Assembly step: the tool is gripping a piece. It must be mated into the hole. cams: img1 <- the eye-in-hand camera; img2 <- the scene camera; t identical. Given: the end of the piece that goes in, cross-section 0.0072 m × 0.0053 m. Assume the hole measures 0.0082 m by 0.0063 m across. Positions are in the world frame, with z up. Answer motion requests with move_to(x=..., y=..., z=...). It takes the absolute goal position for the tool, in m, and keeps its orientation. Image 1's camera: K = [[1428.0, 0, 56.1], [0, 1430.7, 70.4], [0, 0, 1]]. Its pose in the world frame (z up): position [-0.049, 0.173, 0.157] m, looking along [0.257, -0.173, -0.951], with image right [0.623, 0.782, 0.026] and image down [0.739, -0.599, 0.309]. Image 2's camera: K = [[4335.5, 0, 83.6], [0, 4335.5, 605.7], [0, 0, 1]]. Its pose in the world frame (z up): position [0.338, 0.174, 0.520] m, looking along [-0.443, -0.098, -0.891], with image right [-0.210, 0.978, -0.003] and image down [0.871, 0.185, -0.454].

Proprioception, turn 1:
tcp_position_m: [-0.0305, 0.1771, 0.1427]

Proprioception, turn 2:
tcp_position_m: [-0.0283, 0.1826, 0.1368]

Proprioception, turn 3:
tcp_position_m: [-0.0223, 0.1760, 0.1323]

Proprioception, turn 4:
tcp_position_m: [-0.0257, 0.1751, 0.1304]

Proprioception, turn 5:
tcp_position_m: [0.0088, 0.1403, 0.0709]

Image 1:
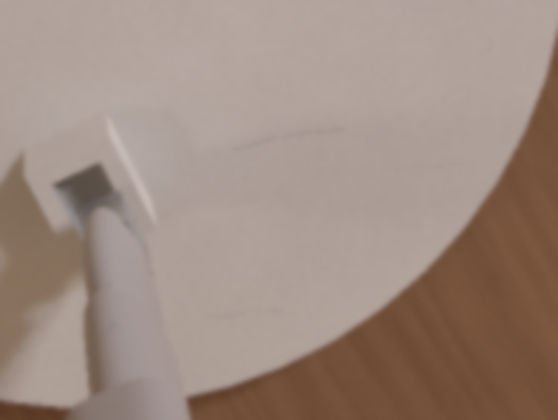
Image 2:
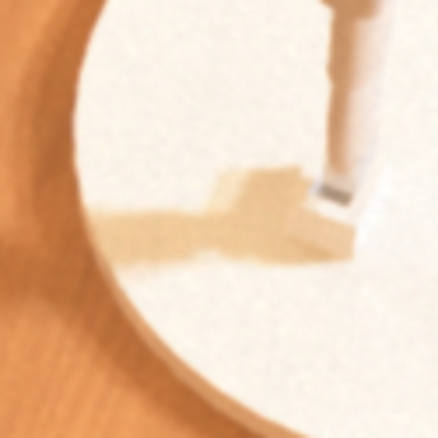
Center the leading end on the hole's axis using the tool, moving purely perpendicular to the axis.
move_to(x=0.0071, y=0.1389, z=0.0709)
